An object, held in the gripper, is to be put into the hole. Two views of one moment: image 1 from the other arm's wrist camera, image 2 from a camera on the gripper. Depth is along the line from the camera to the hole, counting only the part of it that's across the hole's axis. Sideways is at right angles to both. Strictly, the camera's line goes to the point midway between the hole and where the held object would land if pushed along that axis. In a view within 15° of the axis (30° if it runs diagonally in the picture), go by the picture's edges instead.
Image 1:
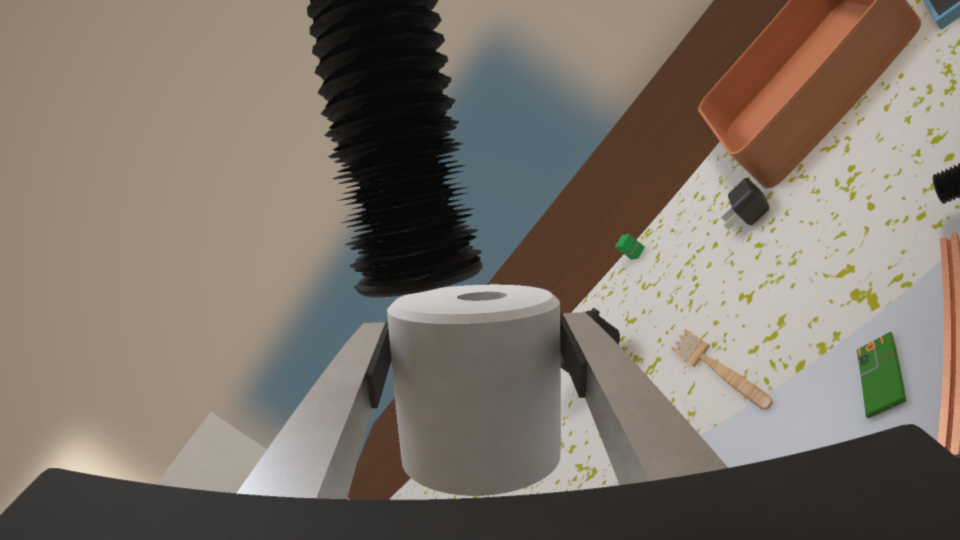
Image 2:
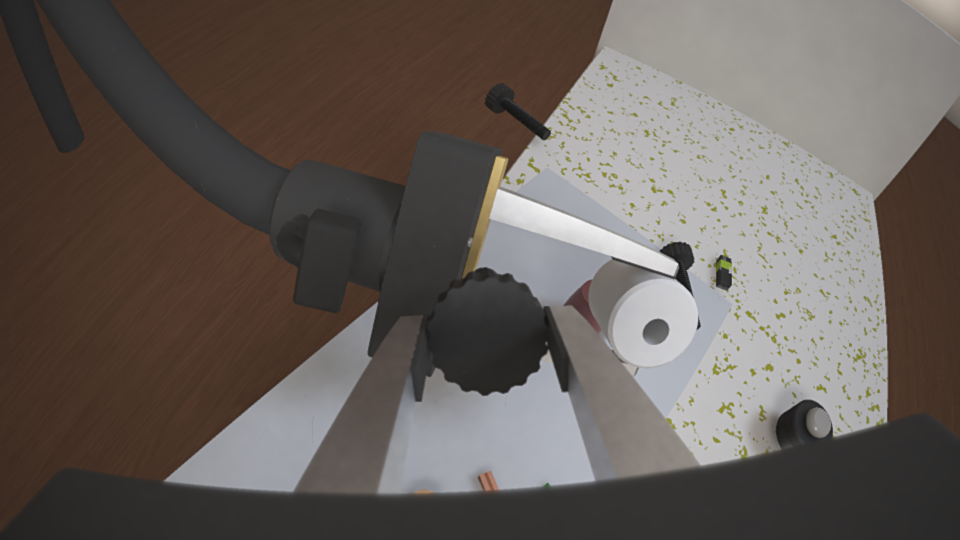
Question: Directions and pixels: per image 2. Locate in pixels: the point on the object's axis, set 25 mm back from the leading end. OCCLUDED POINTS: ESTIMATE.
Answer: (485, 293)
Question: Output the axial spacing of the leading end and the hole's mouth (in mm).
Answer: 20.8
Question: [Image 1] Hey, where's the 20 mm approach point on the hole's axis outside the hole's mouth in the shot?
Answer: (479, 234)
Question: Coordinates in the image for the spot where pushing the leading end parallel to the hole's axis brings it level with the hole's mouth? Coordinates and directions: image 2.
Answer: (483, 270)
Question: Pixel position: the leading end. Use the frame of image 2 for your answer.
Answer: (484, 282)
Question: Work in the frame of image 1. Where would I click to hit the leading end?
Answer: (420, 280)
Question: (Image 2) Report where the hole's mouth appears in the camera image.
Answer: (656, 332)
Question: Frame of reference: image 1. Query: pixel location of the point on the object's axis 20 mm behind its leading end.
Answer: (389, 115)
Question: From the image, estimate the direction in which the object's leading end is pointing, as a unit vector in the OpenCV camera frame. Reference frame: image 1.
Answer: [0.17, 0.97, 0.17]
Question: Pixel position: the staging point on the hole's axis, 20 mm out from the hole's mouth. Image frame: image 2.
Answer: (667, 346)
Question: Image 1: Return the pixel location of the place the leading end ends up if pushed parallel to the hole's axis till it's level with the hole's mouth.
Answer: (432, 439)
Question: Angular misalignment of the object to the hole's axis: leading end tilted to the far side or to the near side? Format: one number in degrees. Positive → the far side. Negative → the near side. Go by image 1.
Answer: 2
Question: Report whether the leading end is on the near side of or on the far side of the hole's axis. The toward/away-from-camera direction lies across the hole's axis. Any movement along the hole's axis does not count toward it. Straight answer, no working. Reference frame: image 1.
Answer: near side
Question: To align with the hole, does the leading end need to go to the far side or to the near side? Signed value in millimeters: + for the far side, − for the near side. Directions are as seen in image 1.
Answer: 104.7
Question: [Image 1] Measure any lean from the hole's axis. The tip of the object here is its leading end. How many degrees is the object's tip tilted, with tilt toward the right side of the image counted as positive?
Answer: 7°
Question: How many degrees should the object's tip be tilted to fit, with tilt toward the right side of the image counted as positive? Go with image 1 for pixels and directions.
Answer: -7°
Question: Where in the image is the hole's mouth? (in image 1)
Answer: (482, 296)
